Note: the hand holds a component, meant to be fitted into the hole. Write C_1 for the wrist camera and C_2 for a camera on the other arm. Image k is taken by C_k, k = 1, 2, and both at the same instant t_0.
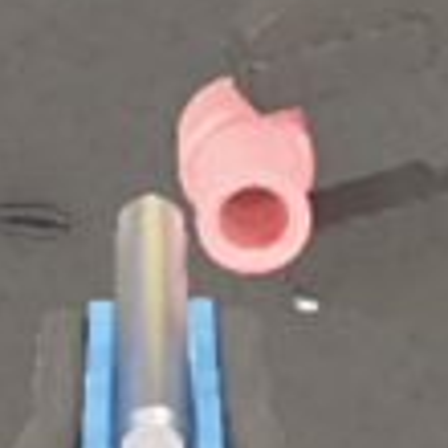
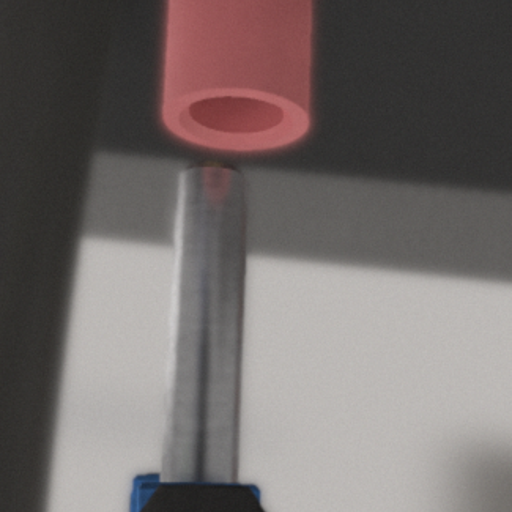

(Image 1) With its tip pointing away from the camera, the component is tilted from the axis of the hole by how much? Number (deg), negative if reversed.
0
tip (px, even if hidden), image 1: (150, 222)
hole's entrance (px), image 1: (253, 221)
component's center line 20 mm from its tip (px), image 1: (151, 314)
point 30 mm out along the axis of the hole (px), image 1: (272, 366)
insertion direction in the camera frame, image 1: [0.00, -0.41, 0.91]
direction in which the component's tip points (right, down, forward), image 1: [0.00, -0.41, 0.91]
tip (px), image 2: (213, 170)
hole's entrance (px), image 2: (236, 122)
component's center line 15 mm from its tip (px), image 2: (206, 333)
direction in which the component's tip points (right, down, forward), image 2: [0.03, -0.99, 0.16]
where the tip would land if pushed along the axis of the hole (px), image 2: (213, 169)
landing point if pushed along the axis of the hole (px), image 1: (150, 222)
